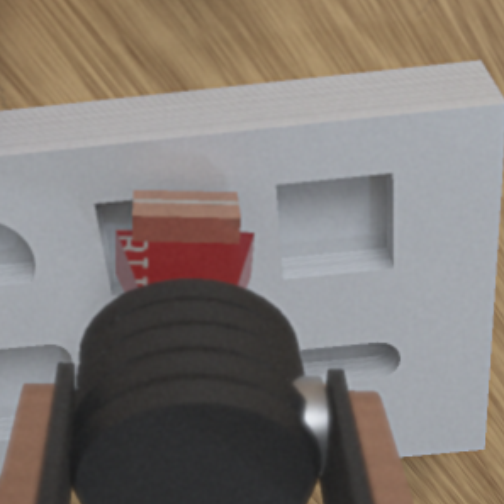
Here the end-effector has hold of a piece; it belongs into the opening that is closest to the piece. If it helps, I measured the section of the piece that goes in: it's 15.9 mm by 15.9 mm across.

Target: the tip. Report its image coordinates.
(183, 233)
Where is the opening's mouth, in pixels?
(158, 245)
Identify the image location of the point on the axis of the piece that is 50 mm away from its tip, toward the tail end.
(194, 446)
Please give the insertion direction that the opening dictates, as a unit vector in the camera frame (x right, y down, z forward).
[-0.02, -0.55, 0.83]
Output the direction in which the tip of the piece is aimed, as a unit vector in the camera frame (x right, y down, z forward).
[-0.04, -0.50, 0.87]
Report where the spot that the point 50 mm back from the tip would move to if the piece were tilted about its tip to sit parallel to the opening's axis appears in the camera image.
(185, 465)
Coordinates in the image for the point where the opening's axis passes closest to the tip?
(158, 252)
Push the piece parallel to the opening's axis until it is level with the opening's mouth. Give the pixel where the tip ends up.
(183, 226)
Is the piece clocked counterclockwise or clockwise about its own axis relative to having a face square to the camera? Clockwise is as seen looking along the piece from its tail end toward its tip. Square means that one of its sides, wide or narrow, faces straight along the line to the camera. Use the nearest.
clockwise
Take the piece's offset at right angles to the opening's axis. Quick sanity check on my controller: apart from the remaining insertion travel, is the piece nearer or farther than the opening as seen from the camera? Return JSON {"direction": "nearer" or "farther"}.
{"direction": "nearer"}
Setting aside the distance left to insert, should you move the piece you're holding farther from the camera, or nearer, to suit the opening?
Farther
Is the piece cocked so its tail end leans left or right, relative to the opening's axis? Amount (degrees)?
right, 1°
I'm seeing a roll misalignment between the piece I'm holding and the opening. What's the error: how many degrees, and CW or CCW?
9° CW
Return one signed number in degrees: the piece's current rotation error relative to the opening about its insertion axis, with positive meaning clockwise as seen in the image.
9
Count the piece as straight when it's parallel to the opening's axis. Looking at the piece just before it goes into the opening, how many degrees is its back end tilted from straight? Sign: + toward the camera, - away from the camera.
+4°
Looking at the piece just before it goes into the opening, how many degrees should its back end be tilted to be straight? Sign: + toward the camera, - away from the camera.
-4°
